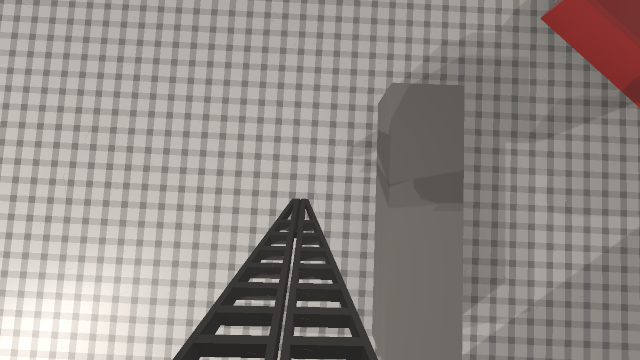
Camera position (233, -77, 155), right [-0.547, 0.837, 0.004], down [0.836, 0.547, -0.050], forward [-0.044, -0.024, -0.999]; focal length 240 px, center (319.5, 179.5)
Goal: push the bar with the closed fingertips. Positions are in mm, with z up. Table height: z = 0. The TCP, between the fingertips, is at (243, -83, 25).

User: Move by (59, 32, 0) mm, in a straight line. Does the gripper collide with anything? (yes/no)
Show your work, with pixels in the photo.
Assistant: Path of the gripper's tip: (300, 201) to (290, 329)
Height above the table: 25 mm to 25 mm
Nothing is in the way.
Answer: no
